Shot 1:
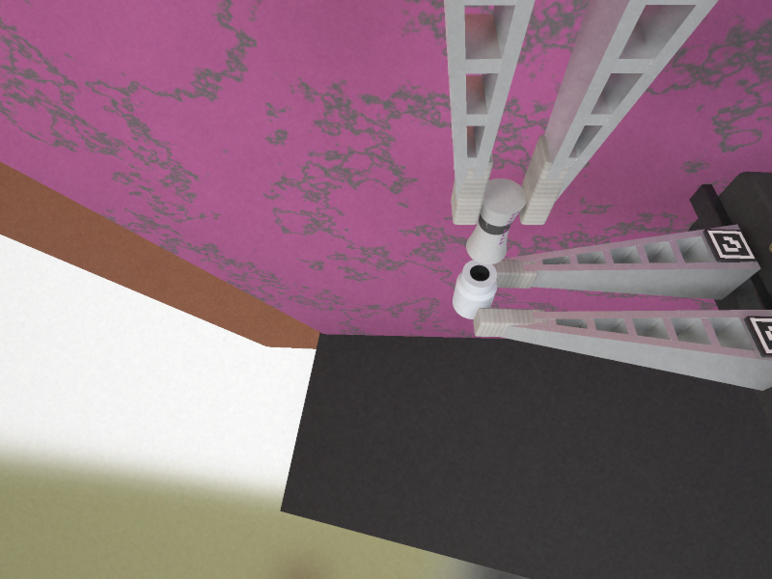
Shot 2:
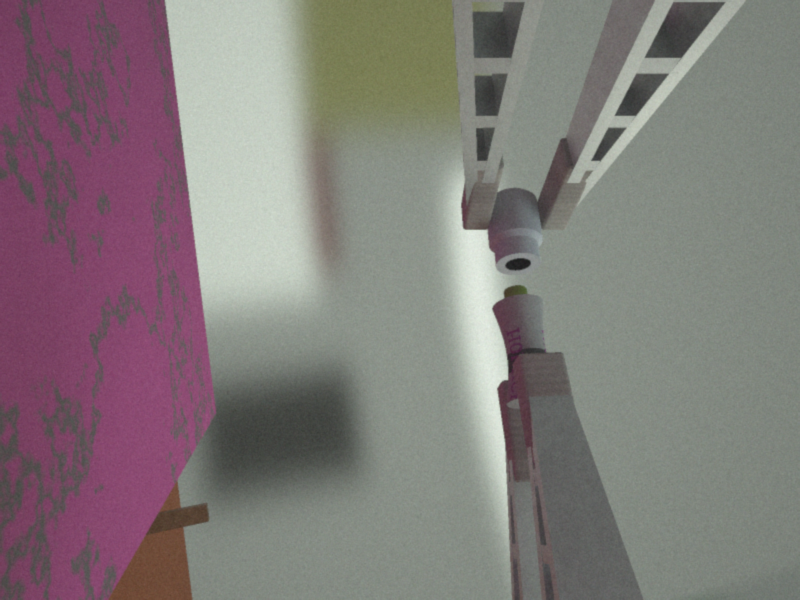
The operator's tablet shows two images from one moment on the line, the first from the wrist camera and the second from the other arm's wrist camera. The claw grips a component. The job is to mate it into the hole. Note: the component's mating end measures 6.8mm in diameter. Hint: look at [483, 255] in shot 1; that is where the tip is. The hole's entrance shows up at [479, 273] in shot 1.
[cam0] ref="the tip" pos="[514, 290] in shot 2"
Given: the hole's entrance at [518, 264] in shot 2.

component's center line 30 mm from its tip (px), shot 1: [500, 203]
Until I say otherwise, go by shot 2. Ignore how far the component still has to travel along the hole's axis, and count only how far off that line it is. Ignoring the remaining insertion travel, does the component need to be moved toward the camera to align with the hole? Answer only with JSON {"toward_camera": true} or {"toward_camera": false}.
{"toward_camera": false}
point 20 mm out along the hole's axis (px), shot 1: [488, 241]
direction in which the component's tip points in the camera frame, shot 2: [-0.05, -0.90, 0.44]
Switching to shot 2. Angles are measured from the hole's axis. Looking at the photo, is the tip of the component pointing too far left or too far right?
It's pointing too far left.
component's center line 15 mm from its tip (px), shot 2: [523, 337]
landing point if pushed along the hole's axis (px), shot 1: [480, 269]
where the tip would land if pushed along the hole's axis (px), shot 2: [511, 263]
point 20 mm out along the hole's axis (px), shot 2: [525, 325]
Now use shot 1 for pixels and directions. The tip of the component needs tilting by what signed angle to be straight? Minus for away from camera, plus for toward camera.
+3°
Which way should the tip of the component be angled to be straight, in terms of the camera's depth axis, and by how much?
Toward the camera, 3°
